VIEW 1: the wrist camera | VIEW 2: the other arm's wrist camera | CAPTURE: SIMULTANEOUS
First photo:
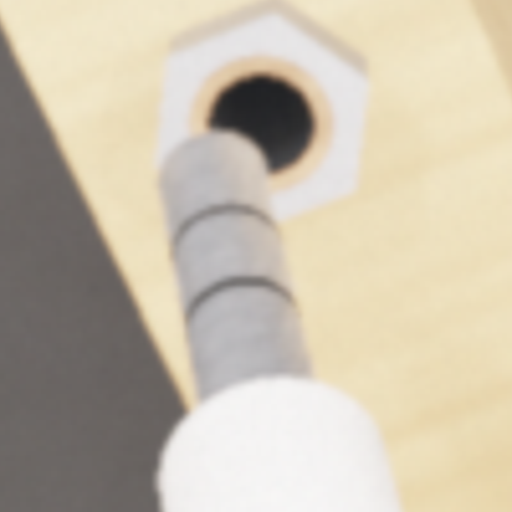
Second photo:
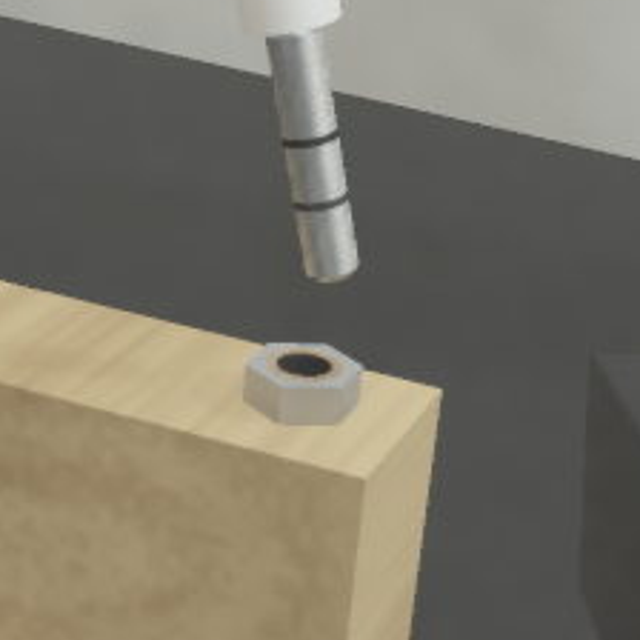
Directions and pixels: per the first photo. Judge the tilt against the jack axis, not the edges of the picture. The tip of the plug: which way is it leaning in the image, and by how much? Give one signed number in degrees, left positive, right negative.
10°

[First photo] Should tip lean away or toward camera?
away

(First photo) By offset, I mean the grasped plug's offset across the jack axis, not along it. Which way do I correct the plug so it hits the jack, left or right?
right
